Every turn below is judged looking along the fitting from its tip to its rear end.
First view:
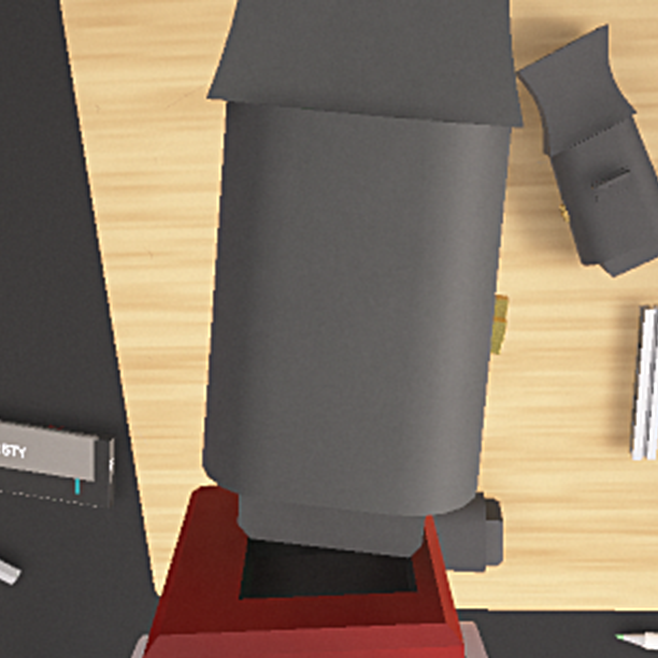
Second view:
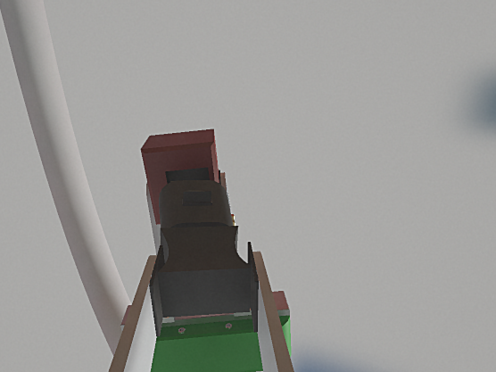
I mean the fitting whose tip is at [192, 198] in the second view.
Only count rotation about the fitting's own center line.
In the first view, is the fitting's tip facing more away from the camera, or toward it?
away
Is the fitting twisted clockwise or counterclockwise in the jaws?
counterclockwise
